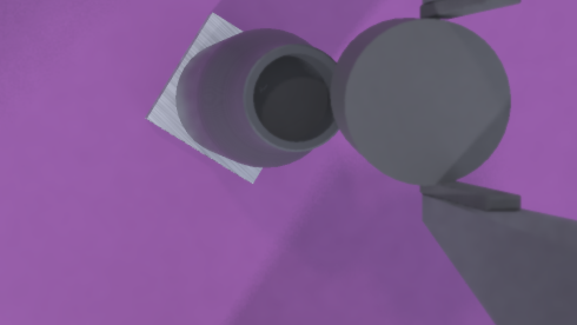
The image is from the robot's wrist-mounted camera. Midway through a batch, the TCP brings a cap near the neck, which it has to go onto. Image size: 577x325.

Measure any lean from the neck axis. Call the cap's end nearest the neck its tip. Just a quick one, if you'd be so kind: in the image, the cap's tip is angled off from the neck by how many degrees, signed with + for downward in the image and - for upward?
-5°
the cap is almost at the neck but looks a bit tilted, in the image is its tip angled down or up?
its tip is angled up.
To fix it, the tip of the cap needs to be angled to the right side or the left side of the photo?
It needs to be angled to the left side.
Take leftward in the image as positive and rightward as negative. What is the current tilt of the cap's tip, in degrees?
-6°
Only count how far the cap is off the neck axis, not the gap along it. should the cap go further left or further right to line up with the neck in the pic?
further left
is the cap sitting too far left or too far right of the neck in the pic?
too far right
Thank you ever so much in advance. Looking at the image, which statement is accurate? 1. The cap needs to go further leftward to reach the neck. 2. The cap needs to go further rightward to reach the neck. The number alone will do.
1
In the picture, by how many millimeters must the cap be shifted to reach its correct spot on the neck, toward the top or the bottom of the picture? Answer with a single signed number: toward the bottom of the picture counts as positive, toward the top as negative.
+0.8 mm
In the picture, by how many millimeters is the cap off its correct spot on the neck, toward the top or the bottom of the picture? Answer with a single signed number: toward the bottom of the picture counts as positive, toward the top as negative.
-0.8 mm
